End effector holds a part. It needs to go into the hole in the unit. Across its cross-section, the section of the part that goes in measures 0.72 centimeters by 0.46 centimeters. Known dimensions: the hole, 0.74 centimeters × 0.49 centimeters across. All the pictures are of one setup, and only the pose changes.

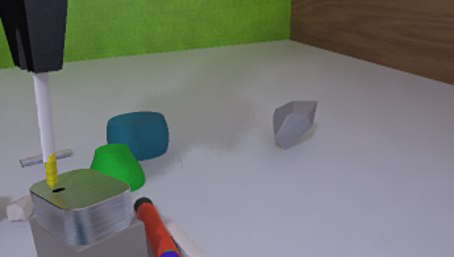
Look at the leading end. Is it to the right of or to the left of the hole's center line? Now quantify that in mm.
left, 2.6 mm

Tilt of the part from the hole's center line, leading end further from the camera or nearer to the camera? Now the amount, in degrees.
further, 3.7°

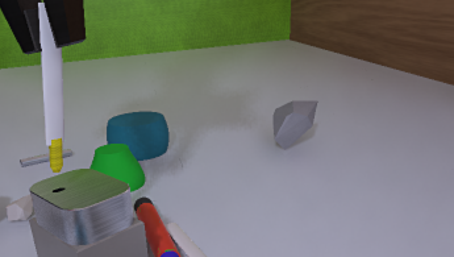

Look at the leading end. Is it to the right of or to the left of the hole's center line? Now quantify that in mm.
right, 0.9 mm

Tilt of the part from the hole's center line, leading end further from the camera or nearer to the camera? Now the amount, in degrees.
further, 6.0°

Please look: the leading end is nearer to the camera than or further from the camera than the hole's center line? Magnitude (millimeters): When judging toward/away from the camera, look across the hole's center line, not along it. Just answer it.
nearer, 3.6 mm
